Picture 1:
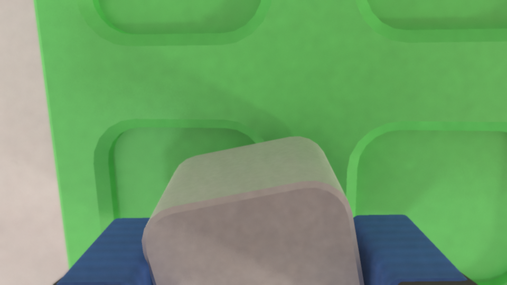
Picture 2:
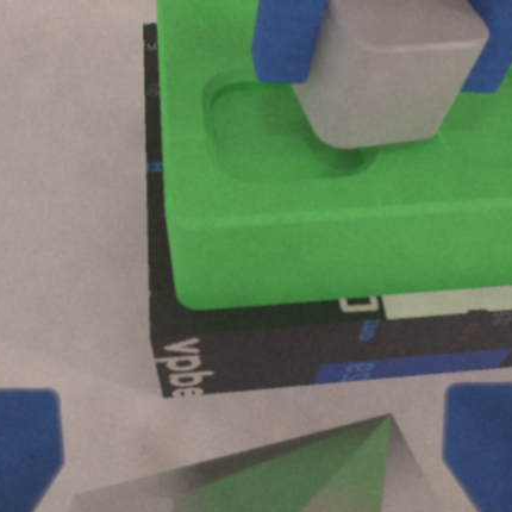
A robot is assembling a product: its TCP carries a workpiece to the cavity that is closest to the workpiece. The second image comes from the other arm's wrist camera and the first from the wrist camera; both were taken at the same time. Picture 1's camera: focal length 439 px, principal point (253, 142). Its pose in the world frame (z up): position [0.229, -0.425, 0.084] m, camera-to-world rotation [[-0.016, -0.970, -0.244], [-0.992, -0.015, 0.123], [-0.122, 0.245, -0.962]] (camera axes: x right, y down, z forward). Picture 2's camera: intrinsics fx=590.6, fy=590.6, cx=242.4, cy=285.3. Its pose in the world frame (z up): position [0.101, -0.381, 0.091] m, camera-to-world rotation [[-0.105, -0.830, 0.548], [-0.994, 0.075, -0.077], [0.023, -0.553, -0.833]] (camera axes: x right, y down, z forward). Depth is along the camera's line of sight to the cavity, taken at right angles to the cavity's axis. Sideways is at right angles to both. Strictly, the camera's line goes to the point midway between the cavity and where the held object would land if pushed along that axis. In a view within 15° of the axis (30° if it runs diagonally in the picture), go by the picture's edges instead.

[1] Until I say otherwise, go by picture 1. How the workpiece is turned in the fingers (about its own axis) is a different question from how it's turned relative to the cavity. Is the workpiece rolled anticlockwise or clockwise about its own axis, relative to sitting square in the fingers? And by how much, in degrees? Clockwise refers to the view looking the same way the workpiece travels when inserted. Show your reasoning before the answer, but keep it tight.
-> Across its leading end, its midline runs from (188, 229) to (329, 202)
Square in the fingers, that would run from (186, 217) to (330, 215)
So it's rolled about 11° anticlockwise
Answer: 11 degrees anticlockwise
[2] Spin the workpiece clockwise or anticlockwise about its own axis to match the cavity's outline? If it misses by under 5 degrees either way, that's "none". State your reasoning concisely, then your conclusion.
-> Across its leading end, its midline runs from (188, 229) to (329, 202)
Matched to the cavity, that would run from (186, 217) to (330, 215)
So it's rolled about 11° anticlockwise
Answer: clockwise
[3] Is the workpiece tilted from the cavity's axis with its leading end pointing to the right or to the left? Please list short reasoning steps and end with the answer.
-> Leading end at (258, 216)
20 mm back along its center line: (259, 280)
If it were straight, that would be at (242, 276)
The difference has a component of 17.1 px to the right
At about 7.4 px/mm, that's 17.1 / 7.4 = 2.3 mm
Its back end leans asin(2.3 / 20) = 7° that way, so its leading end points to the left
Answer: left
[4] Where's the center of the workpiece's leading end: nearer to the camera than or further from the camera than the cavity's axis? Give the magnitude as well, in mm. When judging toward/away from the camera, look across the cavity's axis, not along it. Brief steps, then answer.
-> Picture 1: leading end at (258, 216), cavity at (183, 208)
Picture 2: leading end at (359, 99), cavity at (287, 119)
Let g be the gap along the axis, d the offset away from picture 1's camera, and s the offset to the right in picture 1
s ≈ 13.1 mm
In picture 1 it looks -6.3 mm out along the axis: 0.47 g + 0.87 d - 0.14 s = -6.3
In picture 2 it looks 5.3 mm out along the axis: 0.76 g - 0.63 d - 0.15 s = 5.3
Solving: g = 3.7 mm, d = -7.1 mm
Answer: 7.1 mm nearer
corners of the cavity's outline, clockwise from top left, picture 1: (99, 129), (262, 130), (264, 283), (114, 275)
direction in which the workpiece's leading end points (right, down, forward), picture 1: [0.01, -0.27, 0.96]
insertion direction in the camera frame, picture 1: [0.12, -0.24, 0.96]
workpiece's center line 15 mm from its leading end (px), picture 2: (384, 34)
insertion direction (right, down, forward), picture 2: [-0.02, 0.55, 0.83]
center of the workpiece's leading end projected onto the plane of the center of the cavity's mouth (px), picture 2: (356, 113)
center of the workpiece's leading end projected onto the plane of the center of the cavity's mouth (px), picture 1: (260, 208)
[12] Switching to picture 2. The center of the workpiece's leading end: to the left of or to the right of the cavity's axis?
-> right
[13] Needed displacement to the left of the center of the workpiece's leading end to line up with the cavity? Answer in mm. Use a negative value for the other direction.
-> 14.1
